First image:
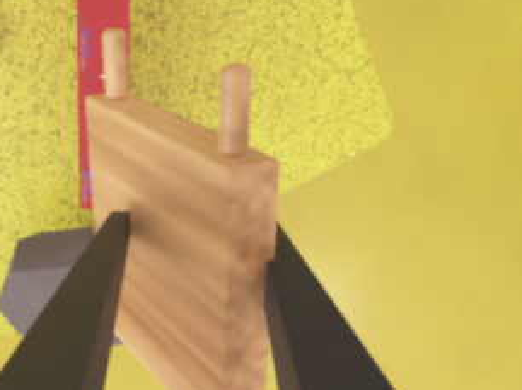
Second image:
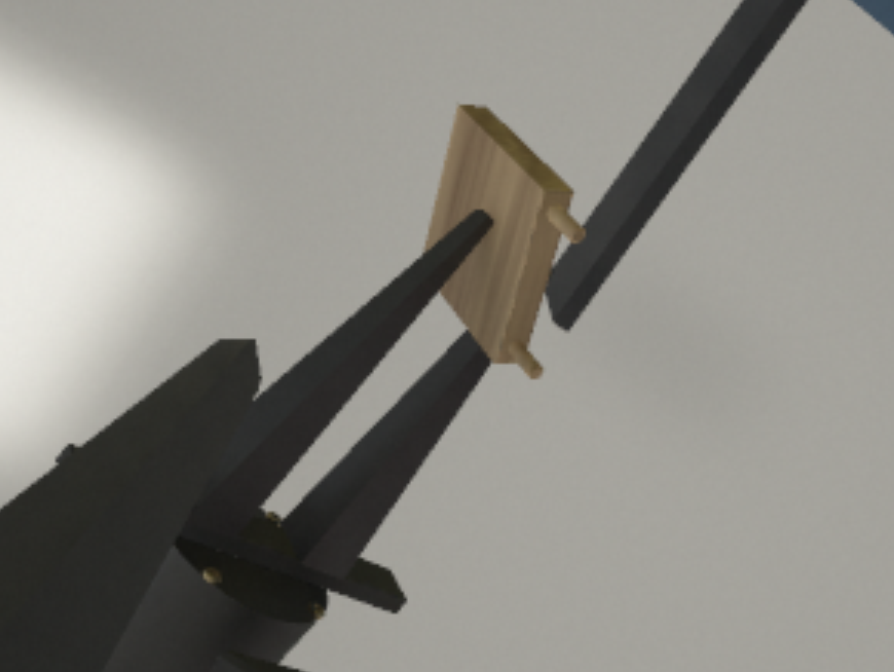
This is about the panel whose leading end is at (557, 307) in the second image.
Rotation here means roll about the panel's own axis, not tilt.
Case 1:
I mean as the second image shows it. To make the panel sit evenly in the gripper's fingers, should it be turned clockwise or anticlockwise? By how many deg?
31.5° clockwise

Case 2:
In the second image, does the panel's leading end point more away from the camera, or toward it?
Toward

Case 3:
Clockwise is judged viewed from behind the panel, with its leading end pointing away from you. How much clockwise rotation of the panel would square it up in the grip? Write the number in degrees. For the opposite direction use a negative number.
-31.5

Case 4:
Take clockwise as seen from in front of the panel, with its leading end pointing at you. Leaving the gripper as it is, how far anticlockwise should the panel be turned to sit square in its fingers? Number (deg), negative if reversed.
-31.5

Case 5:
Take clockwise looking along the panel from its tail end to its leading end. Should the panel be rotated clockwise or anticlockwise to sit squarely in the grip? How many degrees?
31.5° anticlockwise
